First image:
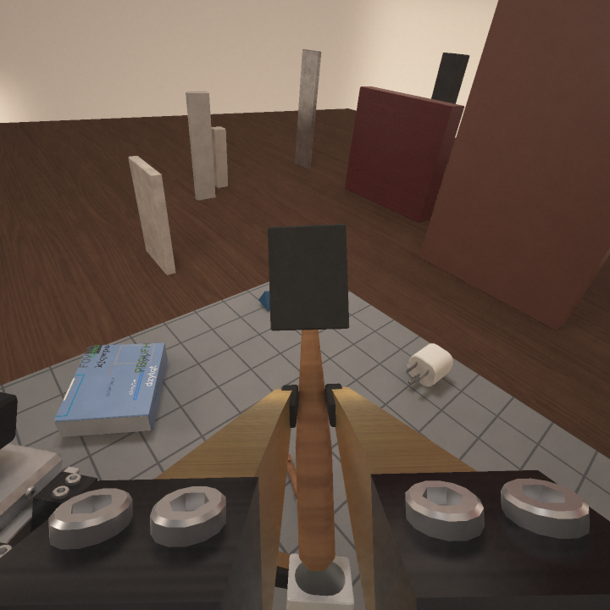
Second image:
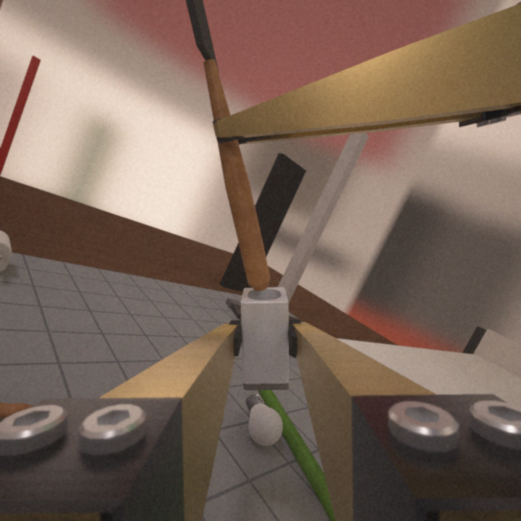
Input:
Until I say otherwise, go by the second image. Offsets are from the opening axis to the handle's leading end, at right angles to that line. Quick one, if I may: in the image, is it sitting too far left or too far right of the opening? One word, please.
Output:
left
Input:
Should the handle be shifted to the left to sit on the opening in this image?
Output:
No
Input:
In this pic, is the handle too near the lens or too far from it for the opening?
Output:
Too near
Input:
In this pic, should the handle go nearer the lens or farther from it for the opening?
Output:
Farther
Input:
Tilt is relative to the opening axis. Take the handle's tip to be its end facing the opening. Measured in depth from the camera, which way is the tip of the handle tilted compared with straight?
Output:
Away from the camera
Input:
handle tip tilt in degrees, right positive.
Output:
11
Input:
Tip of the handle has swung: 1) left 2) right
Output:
2
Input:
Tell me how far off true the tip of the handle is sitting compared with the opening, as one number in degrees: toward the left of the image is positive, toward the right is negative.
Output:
-11°
